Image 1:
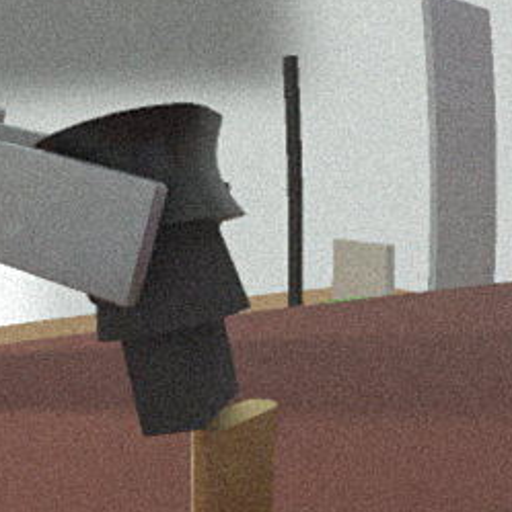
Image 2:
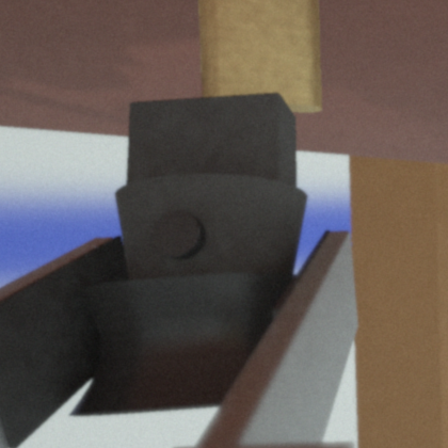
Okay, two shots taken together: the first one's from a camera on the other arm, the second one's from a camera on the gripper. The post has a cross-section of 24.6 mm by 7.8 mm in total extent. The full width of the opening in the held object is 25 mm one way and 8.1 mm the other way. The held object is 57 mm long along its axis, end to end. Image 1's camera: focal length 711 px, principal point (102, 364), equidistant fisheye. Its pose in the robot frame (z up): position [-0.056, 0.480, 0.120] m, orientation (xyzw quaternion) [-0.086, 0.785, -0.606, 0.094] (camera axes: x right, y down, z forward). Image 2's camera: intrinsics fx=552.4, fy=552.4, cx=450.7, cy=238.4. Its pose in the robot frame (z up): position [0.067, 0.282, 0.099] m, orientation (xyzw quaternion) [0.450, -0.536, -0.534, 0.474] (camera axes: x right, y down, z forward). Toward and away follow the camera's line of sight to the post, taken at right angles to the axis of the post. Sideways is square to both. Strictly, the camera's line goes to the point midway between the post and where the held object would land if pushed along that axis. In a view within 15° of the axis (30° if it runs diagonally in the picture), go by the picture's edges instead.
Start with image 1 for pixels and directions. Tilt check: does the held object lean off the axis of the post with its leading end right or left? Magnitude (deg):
12° right

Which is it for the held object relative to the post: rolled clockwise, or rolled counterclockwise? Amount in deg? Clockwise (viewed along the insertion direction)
24° counterclockwise

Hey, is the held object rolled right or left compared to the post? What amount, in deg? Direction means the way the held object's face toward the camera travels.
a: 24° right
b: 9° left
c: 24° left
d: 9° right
a

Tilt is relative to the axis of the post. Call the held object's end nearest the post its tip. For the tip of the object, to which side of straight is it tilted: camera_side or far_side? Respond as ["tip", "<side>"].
["tip", "camera_side"]

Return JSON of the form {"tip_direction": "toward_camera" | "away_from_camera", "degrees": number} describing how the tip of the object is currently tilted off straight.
{"tip_direction": "toward_camera", "degrees": 6}

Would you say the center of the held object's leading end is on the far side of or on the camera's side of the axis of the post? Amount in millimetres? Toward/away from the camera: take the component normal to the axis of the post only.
6 mm to the camera's side

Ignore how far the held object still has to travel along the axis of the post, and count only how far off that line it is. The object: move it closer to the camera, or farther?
Farther
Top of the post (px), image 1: (236, 413)
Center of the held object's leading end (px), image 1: (195, 413)
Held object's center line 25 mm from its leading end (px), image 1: (168, 291)
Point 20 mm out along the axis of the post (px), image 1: (236, 319)
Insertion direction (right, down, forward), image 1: [0.04, 0.97, 0.25]
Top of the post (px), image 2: (264, 106)
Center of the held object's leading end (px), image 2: (217, 110)
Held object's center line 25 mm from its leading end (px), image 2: (215, 229)
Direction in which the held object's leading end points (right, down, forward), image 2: [-0.07, -0.98, 0.20]
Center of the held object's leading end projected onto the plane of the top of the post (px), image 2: (216, 100)
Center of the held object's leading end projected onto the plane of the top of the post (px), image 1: (195, 422)
